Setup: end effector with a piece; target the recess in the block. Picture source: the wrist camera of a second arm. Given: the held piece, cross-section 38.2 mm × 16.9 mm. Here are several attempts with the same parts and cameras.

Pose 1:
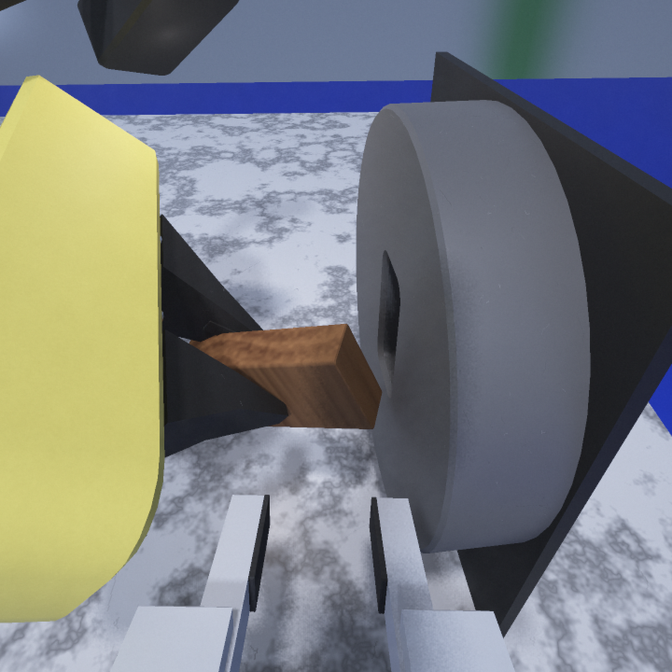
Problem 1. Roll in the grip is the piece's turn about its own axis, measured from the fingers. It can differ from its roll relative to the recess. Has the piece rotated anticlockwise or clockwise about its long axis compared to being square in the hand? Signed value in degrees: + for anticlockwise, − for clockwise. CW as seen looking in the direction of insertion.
9

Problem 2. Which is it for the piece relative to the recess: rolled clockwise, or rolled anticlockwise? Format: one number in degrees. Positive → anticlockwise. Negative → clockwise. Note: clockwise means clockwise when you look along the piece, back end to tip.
-7

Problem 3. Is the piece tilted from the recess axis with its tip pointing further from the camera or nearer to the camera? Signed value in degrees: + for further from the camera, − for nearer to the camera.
-30

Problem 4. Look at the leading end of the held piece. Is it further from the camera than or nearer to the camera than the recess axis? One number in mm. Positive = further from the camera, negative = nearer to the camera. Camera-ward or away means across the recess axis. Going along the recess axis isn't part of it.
-1
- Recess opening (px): (387, 326)
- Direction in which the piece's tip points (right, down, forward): [0.90, -0.06, -0.43]

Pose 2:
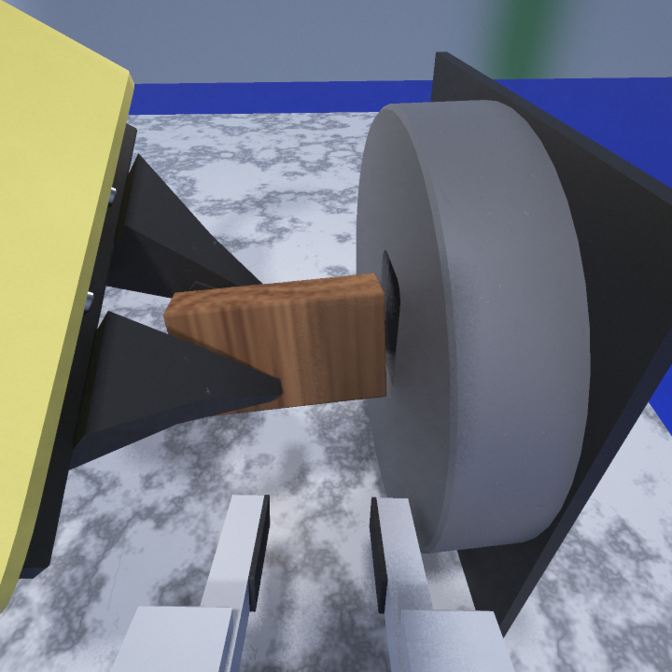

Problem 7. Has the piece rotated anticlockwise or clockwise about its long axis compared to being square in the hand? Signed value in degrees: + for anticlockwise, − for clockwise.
29

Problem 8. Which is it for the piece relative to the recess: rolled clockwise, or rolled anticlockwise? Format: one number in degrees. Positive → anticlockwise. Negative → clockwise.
12

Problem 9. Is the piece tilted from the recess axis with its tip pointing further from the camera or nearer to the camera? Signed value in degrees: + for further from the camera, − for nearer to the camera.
-1

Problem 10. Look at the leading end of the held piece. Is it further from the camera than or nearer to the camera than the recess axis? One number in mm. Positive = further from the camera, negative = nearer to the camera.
-6
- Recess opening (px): (387, 326)
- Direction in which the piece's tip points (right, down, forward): [0.99, -0.11, 0.05]

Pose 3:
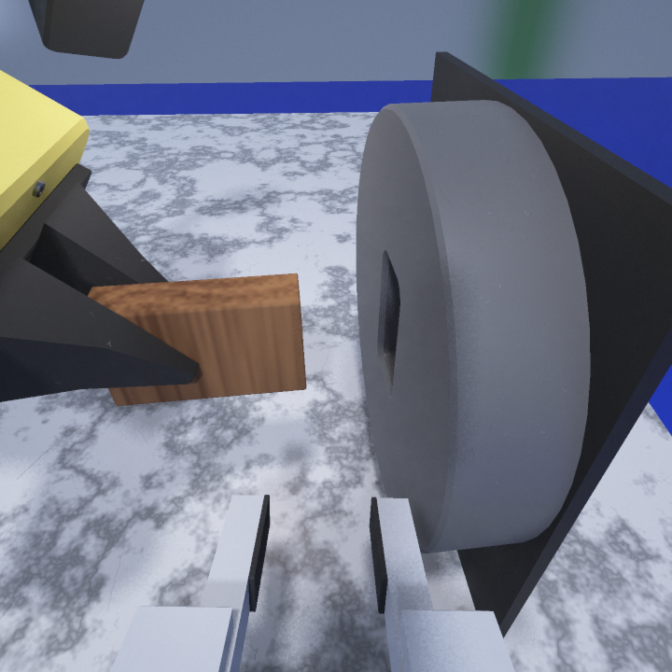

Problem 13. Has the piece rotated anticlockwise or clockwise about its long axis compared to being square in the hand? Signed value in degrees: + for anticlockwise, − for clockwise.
0

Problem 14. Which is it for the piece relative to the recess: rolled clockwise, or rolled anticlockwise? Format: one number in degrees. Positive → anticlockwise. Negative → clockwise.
0

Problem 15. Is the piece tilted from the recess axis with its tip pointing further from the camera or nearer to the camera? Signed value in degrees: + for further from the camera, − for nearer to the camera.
0

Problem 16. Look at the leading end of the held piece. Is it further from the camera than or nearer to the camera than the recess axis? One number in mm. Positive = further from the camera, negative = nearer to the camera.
0
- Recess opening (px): (387, 326)
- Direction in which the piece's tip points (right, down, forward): [0.99, -0.08, 0.08]

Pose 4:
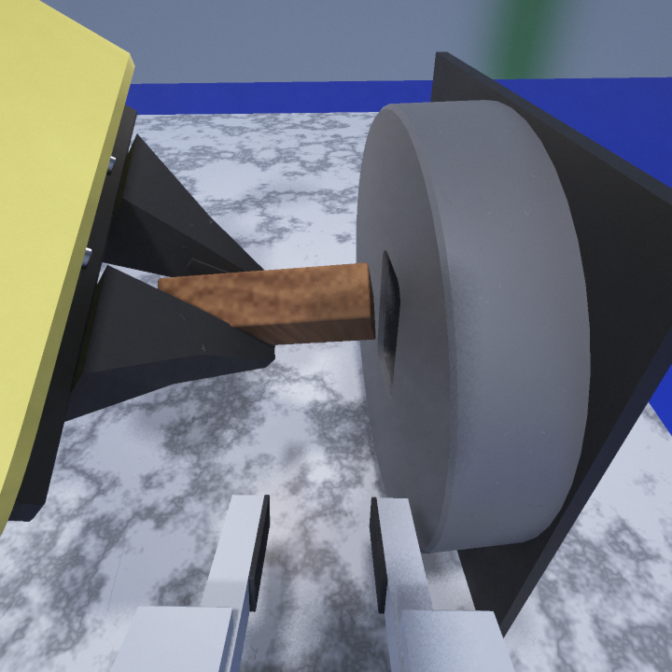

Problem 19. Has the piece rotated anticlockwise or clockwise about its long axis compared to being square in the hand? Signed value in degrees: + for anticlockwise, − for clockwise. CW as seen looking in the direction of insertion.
-24

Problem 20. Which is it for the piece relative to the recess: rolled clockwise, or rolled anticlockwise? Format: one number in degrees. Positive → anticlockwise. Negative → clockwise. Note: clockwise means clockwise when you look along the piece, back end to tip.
-40

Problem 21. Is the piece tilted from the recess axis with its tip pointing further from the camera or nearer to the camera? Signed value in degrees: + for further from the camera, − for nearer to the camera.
-11

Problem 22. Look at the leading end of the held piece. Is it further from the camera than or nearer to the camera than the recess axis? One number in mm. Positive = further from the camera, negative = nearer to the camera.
-6
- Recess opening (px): (387, 326)
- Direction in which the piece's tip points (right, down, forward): [0.99, -0.06, -0.11]

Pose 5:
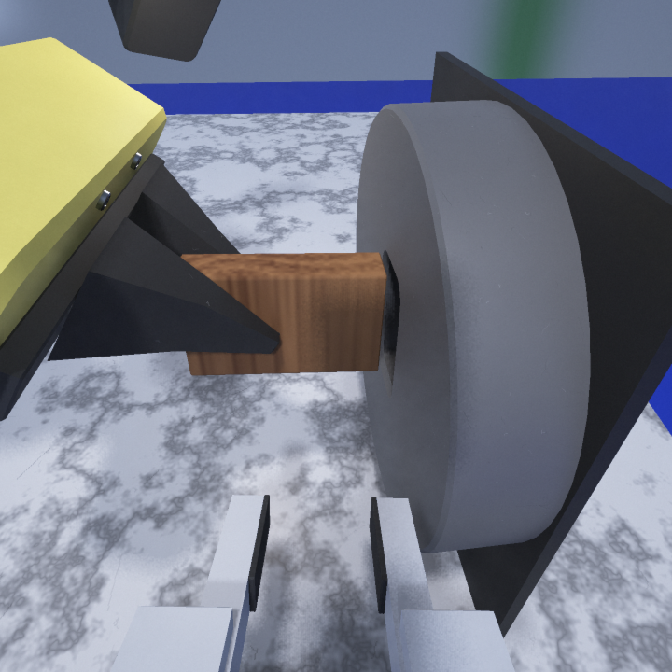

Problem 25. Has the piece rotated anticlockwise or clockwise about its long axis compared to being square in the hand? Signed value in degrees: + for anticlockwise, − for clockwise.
0

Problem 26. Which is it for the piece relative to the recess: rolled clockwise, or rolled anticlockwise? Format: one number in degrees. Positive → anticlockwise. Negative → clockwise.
4

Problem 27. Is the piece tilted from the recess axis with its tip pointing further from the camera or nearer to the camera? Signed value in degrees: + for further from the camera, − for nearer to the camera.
-1

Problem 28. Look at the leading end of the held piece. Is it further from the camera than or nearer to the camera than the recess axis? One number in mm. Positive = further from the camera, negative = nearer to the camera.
0
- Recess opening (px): (387, 326)
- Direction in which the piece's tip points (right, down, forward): [1.00, -0.02, 0.06]

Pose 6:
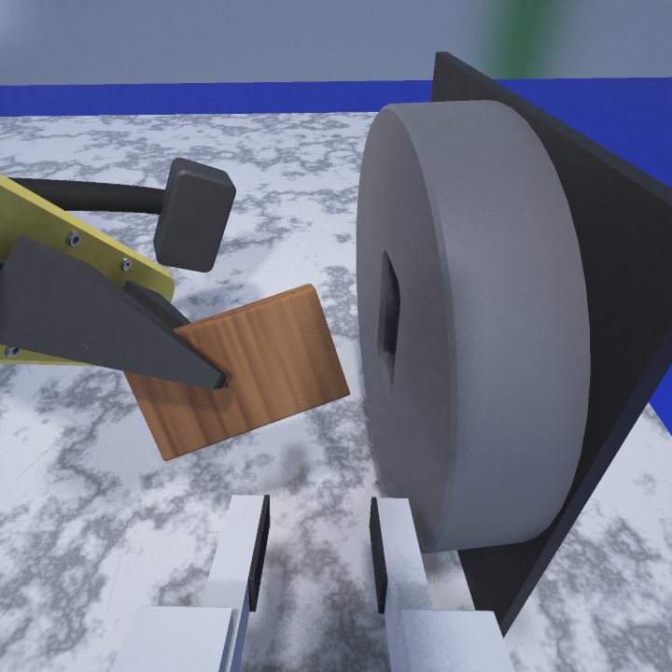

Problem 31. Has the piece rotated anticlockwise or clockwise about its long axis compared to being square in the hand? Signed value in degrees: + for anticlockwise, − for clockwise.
-19

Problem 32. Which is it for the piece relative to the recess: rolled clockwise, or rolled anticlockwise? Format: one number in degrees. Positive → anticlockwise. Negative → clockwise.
27

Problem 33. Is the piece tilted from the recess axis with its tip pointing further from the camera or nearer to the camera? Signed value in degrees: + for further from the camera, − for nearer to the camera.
0

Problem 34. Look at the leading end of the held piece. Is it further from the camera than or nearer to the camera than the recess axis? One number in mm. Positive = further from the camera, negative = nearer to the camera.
2
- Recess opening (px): (387, 326)
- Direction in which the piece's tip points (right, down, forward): [0.94, -0.33, 0.08]

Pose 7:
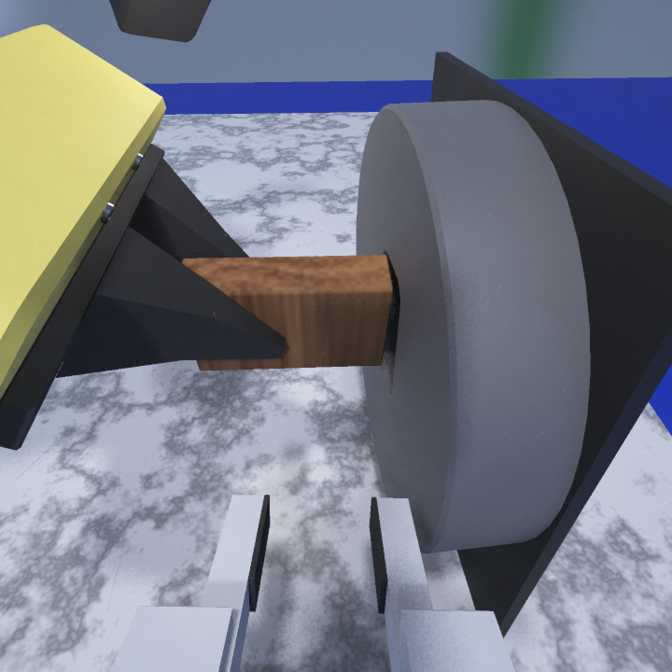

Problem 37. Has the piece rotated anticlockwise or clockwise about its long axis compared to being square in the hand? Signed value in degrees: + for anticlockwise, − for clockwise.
-10

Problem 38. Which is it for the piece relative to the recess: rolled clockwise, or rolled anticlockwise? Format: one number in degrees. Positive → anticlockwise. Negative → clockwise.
-10

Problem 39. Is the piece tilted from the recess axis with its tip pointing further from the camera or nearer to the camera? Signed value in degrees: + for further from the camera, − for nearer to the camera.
-2

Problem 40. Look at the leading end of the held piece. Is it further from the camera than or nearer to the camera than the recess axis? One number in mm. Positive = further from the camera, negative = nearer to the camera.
0
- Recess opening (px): (387, 326)
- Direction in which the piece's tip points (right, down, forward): [1.00, -0.03, 0.05]

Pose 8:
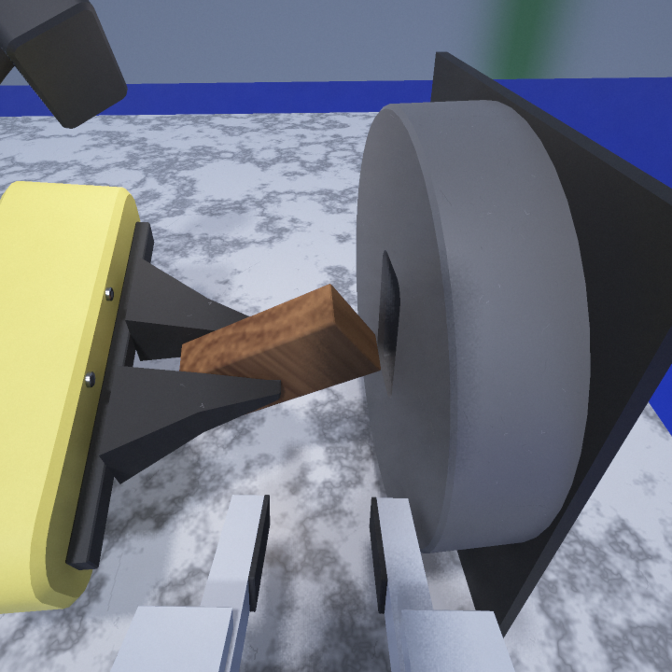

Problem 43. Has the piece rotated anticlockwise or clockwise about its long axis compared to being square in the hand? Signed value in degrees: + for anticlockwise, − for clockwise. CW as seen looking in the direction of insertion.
0

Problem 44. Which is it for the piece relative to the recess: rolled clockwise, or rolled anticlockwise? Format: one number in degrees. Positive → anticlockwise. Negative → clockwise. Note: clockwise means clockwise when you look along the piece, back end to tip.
-16

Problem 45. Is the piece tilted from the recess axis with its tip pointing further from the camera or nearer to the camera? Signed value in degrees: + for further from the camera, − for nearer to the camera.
-25

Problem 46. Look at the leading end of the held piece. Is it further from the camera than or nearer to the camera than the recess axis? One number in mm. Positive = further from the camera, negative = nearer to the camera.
7
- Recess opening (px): (387, 326)
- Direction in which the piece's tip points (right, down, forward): [0.88, -0.32, -0.34]
